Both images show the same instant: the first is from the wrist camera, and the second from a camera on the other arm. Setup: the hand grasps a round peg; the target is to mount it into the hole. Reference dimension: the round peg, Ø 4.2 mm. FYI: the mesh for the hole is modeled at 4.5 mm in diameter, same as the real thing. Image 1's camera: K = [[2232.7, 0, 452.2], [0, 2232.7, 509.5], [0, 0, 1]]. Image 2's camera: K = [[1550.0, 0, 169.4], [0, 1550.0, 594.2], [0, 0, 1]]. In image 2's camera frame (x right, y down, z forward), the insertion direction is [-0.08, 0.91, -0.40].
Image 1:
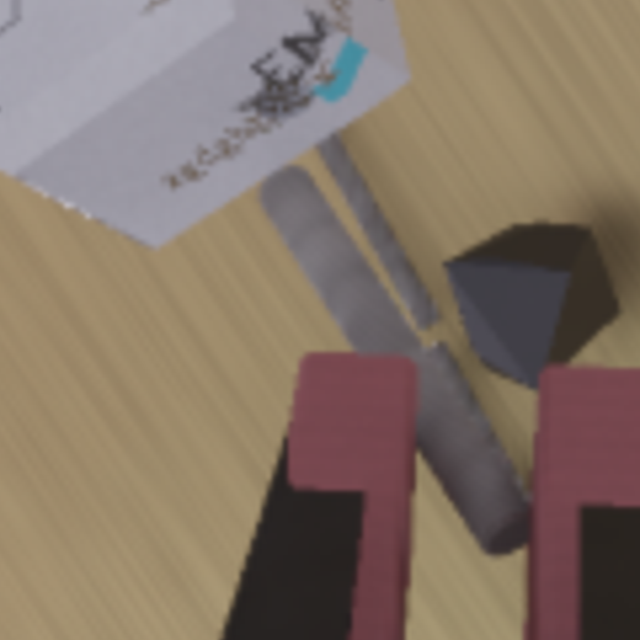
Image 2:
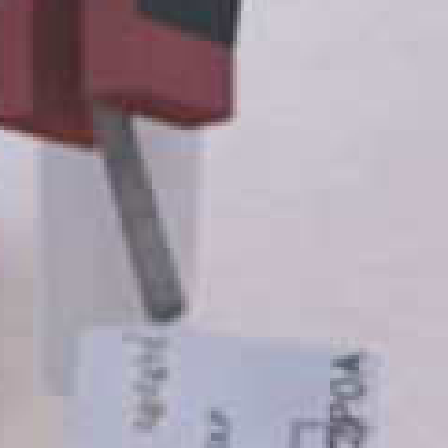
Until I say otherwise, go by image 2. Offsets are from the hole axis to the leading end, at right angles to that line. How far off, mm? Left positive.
-1.0 mm
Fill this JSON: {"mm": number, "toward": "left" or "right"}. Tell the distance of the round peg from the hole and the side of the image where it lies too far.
{"mm": 1.0, "toward": "right"}
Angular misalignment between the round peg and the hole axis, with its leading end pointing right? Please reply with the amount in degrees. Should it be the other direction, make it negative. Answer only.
18
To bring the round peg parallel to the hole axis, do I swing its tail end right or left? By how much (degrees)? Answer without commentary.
right, 18°
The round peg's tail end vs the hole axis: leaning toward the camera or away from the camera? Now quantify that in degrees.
away, 5°
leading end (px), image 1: (282, 185)
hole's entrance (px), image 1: (283, 100)
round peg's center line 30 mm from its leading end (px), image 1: (473, 479)
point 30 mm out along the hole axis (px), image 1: (351, 449)
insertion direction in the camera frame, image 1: [-0.19, -0.87, 0.46]
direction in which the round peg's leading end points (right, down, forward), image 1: [-0.45, -0.71, 0.53]
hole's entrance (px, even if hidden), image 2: (150, 380)
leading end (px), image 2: (167, 313)
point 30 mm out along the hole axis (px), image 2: (175, 140)
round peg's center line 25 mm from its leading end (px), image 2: (114, 130)
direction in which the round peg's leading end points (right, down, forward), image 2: [0.23, 0.87, -0.44]
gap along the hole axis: 7.6 mm
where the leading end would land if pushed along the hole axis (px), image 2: (160, 377)
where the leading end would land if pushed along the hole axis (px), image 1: (266, 102)
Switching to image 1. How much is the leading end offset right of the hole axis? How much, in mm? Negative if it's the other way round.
-1.2
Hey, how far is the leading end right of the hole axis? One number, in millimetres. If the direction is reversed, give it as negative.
-1.2
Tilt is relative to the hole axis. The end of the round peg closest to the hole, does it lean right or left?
It leans left.
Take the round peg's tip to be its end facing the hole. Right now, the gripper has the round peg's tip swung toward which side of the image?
Left
